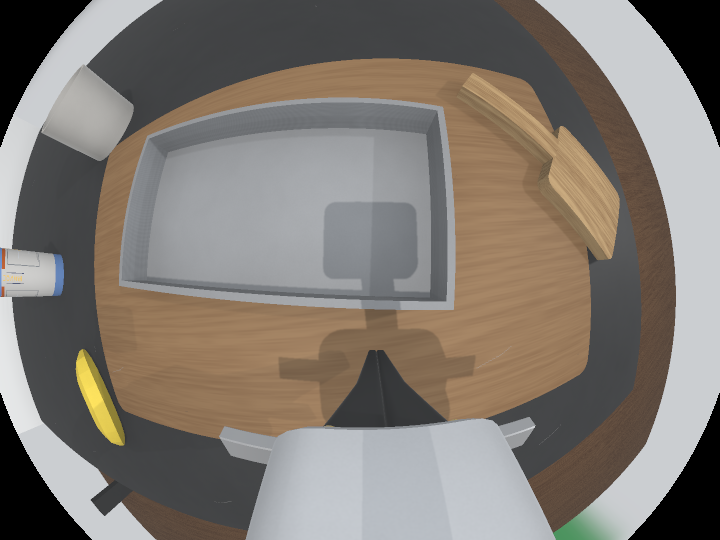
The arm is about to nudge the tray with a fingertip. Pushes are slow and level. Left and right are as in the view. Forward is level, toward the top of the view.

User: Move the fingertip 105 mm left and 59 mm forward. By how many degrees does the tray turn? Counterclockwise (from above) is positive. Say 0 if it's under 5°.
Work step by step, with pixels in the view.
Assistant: The push goes from (375, 358) to (197, 248).
In the view, it goes mostly left.
The center of mass is at (258, 200). Projected to the push's height, it's at (255, 196).
The push's line passes below the center of mass.
Pushing left, below the center of mass, turns it clockwise.
Answer: -14

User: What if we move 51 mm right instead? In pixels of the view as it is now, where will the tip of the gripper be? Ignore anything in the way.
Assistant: (465, 352)
